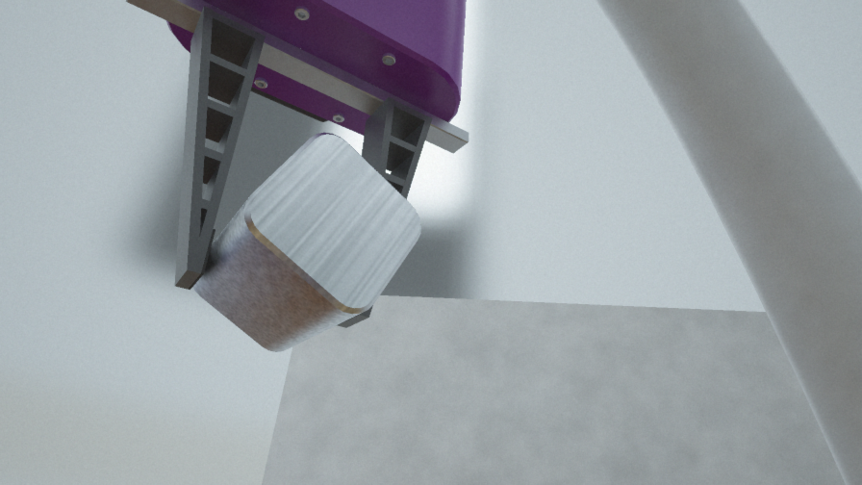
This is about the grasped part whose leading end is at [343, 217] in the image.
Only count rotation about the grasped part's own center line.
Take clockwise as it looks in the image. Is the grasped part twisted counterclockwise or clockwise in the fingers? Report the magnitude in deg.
clockwise, 27°
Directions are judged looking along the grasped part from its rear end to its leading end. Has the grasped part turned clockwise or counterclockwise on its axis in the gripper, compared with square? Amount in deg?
counterclockwise, 27°
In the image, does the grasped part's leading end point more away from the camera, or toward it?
toward
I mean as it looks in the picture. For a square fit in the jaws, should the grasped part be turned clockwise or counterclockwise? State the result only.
counterclockwise
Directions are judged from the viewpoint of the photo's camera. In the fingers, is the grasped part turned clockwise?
yes
